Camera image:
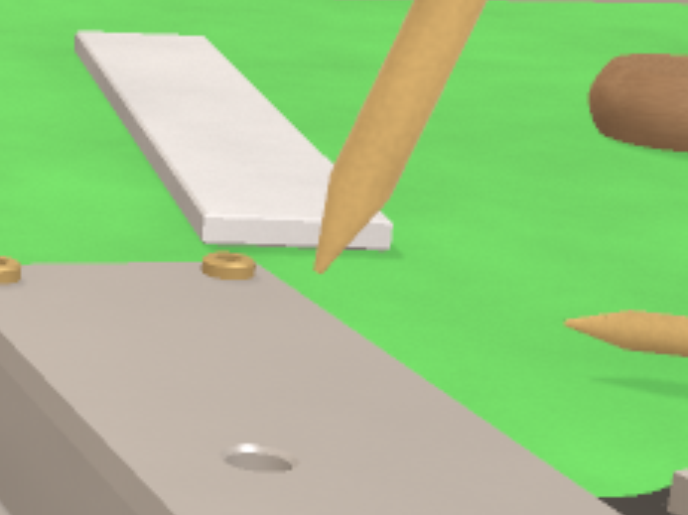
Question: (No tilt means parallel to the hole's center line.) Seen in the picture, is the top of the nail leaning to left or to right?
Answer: right

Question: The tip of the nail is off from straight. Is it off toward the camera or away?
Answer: toward

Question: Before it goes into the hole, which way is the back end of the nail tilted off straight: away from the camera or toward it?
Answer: The back end is tilted 7.3° away from the camera.

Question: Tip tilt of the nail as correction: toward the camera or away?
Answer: As correction, the tip should be tilted 7.3° away from the camera.

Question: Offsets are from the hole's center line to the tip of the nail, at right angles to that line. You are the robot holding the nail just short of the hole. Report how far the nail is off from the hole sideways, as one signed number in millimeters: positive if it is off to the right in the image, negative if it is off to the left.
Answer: +4 mm

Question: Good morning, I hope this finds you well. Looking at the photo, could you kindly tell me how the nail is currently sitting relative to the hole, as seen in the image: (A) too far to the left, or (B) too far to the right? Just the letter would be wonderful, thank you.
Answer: B
